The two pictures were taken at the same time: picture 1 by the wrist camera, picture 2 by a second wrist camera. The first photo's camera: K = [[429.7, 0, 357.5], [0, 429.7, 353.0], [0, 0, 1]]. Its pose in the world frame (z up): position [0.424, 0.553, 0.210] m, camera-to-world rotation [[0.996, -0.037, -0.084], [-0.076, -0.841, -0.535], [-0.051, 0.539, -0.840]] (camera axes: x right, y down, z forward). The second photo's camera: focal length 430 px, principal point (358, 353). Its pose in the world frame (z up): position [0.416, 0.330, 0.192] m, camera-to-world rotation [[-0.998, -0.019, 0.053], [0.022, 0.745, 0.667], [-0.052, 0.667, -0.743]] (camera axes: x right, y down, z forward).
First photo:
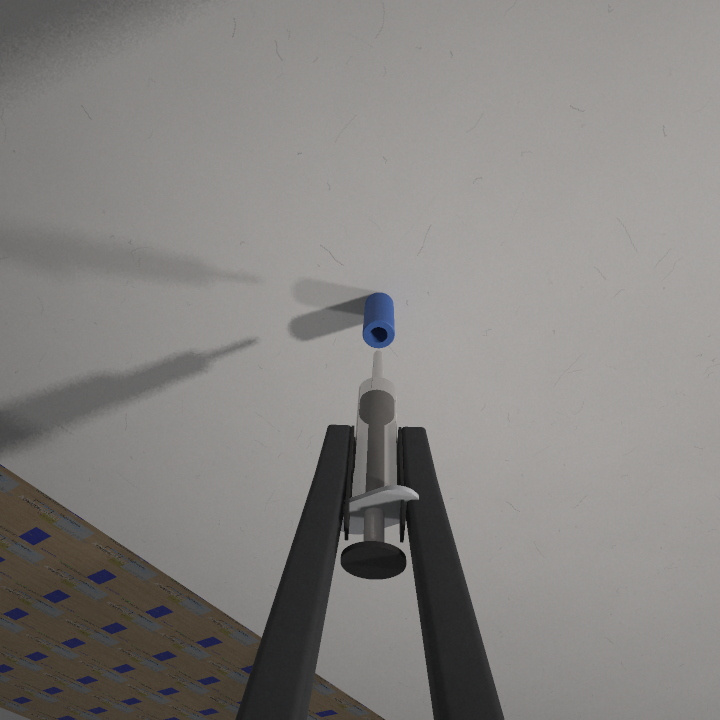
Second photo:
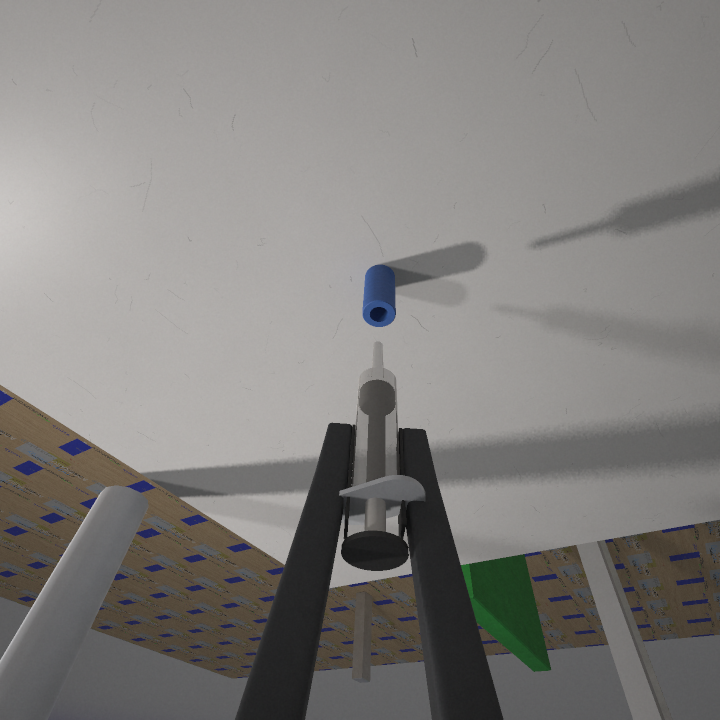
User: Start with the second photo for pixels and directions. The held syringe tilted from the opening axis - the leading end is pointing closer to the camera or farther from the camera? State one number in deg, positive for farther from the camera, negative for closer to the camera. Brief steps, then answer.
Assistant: If it were straight, the held syringe would be seen about 41° from end-on
It's seen about 36° from end-on
Its tail end leans 41 - 36 = 5° closer to the camera, so its leading end points farther from the camera
Final answer: +5
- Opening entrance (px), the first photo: (378, 334)
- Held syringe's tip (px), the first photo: (378, 354)
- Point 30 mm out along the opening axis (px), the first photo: (377, 370)
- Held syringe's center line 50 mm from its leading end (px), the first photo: (376, 441)
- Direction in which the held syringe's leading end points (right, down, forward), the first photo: [0.05, -0.61, 0.79]
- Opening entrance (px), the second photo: (379, 314)
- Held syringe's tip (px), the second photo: (377, 345)
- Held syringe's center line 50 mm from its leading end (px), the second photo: (376, 431)
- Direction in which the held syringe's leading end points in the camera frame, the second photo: [0.05, -0.61, 0.79]
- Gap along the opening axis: 19.7 mm
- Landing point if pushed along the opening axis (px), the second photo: (378, 317)
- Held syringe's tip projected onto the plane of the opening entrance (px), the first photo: (378, 331)
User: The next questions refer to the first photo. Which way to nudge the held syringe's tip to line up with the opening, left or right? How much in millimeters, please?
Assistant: 0.0 mm
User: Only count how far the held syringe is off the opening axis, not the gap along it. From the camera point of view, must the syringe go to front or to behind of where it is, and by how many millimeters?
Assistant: To behind, 1.7 mm
